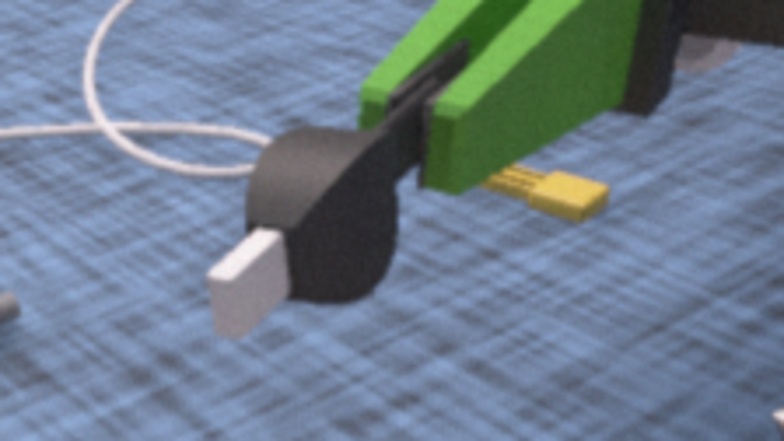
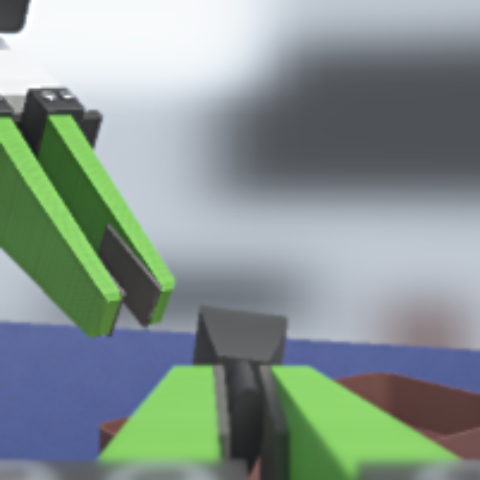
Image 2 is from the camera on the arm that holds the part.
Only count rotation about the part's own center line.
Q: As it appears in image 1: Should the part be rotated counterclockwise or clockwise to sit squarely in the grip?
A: clockwise
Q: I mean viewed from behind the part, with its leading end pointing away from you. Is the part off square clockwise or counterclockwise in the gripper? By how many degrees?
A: clockwise, 8°
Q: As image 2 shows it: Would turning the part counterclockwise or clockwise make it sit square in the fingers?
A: counterclockwise
